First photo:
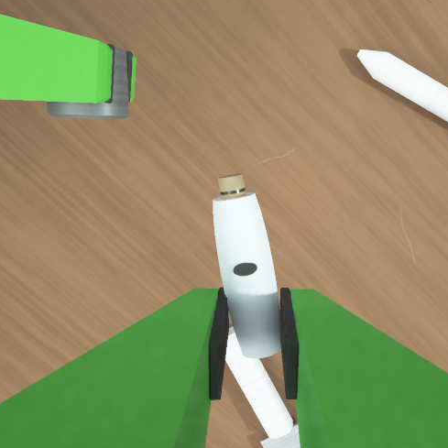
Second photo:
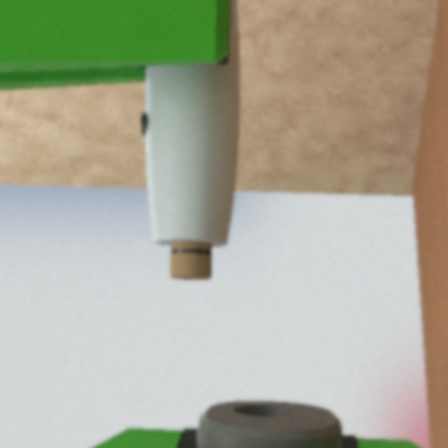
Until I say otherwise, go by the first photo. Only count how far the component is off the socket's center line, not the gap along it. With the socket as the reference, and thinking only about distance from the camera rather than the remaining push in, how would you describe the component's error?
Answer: Closer to the camera than the target
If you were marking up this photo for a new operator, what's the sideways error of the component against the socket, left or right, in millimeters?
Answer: Right, 30.9 mm
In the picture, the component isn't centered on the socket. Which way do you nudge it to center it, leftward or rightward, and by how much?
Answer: Leftward, 30.9 mm
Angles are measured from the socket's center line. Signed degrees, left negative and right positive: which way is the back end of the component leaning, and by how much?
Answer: +10°
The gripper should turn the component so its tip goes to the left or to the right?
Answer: So the tip goes to the right.
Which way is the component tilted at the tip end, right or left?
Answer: Left
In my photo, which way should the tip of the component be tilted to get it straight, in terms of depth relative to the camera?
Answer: Toward the camera
